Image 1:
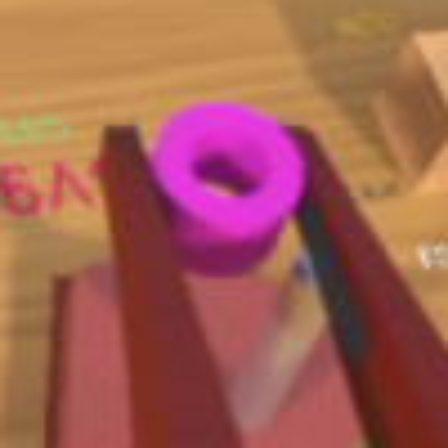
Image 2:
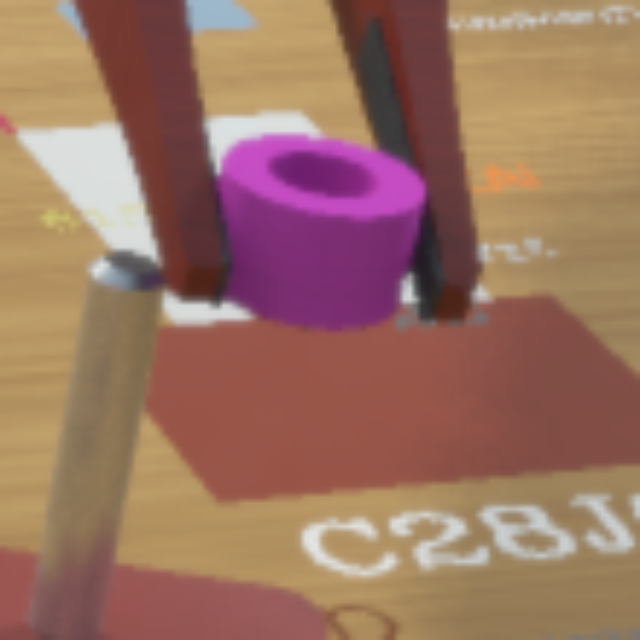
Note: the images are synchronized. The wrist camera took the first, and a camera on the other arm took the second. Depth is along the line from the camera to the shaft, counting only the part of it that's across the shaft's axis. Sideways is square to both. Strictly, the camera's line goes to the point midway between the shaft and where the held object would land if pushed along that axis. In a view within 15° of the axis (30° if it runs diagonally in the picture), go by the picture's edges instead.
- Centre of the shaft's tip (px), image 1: (323,263)
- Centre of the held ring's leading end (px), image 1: (209,217)
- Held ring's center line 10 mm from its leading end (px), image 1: (228,166)
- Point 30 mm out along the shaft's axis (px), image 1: (403,102)
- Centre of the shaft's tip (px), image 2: (130,261)
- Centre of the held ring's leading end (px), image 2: (299,287)
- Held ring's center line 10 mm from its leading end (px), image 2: (321,181)
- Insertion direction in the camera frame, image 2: [-0.10, 0.87, 0.47]
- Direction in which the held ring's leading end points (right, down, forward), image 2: [-0.10, 0.87, 0.48]
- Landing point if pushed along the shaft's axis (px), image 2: (296,302)
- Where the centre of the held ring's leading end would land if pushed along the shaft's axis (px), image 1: (206,224)
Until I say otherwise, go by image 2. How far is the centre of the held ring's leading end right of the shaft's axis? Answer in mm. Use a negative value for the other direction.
+14.7
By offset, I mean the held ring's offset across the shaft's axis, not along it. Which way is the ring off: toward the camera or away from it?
Toward the camera, 2.2 mm.
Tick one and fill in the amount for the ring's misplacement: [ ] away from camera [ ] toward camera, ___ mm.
Toward camera, 2.2 mm
